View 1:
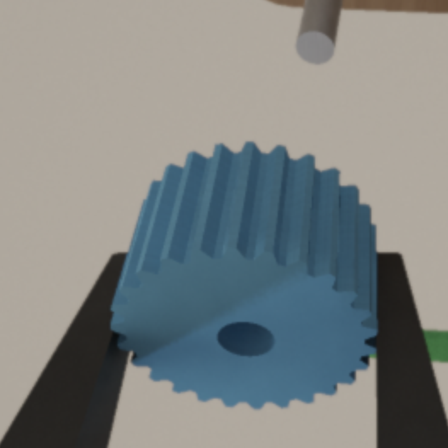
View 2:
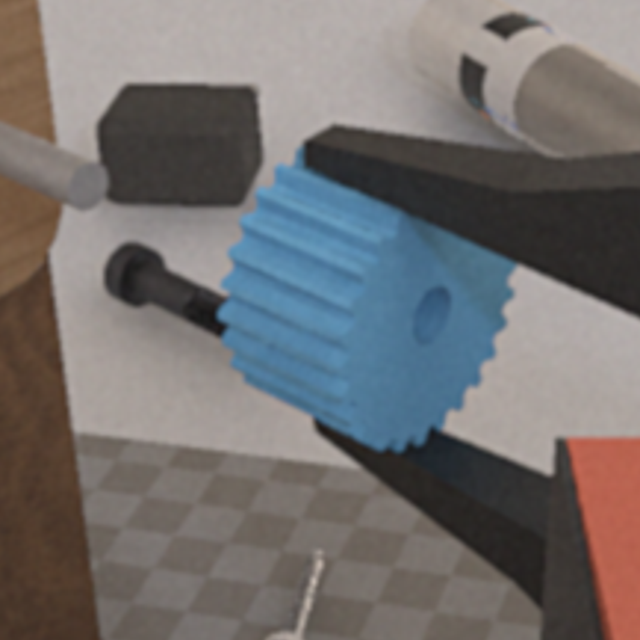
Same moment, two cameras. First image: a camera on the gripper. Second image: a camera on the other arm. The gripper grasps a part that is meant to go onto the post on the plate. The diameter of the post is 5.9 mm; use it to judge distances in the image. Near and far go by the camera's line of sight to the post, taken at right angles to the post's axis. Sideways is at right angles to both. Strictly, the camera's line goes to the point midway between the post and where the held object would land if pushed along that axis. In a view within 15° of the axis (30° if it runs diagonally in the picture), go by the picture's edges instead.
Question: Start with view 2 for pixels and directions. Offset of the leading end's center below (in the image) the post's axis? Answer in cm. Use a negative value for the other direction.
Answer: -0.21
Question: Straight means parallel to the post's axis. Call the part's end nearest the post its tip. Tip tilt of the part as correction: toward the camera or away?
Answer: As correction, the tip should be tilted 7° away from the camera.
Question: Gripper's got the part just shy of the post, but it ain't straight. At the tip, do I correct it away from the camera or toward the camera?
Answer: Away
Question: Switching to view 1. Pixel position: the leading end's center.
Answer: (260, 234)
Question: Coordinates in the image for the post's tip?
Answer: (315, 48)
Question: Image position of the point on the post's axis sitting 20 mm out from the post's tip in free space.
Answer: (297, 138)
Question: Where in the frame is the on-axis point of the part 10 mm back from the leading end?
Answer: (251, 297)
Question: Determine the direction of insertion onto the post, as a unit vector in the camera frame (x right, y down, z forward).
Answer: [0.07, -0.80, 0.59]
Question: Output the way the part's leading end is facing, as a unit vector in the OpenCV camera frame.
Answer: [0.00, -0.75, 0.66]
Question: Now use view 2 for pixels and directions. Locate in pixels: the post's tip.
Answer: (87, 186)
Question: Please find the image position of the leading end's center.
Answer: (311, 263)
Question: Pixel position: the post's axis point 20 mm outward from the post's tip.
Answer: (198, 235)
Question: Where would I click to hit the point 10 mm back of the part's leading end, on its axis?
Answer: (386, 295)
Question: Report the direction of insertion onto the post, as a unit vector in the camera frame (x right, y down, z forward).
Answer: [-0.63, -0.18, 0.76]
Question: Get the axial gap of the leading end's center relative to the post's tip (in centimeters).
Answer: 3.78
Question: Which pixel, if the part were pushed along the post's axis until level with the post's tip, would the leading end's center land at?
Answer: (90, 168)
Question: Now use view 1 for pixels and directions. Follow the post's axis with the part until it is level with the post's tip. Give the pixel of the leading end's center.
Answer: (300, 44)
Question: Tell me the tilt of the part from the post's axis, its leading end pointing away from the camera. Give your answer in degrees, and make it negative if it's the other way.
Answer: 6
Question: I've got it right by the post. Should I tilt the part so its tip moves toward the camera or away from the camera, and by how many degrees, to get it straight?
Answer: Tip toward the camera, 6°
